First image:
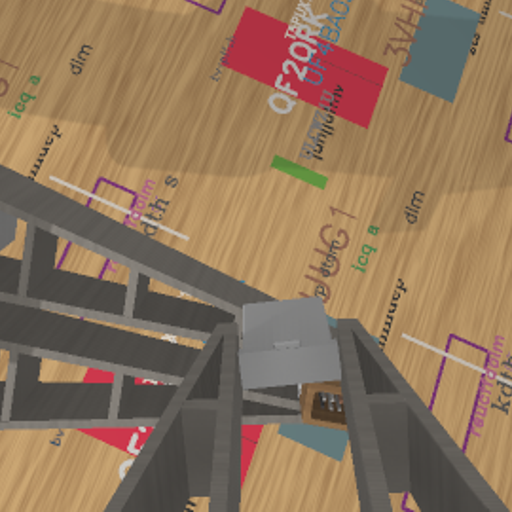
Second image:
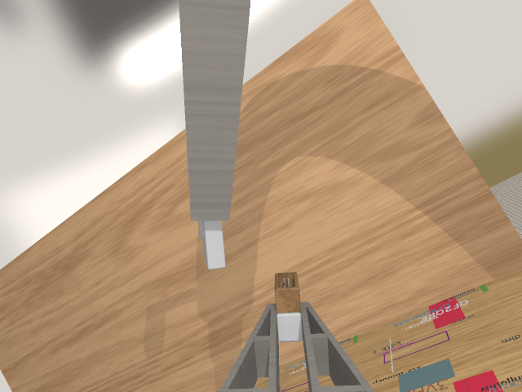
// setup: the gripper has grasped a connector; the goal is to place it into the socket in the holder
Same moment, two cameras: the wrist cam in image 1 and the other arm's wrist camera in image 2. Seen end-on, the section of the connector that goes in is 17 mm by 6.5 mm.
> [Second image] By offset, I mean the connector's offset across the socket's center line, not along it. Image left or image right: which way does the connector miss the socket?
Image left
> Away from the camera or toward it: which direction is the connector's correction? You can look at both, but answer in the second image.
Away from the camera.
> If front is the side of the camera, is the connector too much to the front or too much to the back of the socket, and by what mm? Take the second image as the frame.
Too much to the front, 18 mm.
